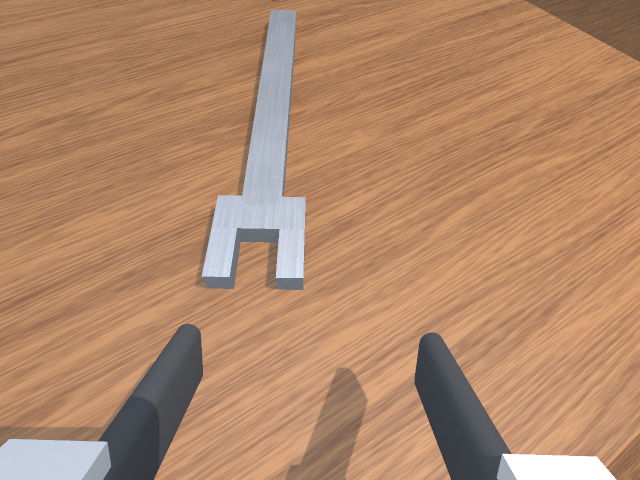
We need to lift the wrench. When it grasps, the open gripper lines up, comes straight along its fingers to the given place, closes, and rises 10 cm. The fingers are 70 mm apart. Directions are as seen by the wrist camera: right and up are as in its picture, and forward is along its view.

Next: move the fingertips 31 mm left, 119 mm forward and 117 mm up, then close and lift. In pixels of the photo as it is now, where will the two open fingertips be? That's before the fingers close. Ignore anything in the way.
(213, 116) and (321, 121)

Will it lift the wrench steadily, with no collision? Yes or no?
Yes

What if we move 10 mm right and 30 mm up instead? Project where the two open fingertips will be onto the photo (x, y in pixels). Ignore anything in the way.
(232, 260) and (446, 268)

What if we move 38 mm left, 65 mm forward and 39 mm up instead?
(167, 235) and (306, 241)
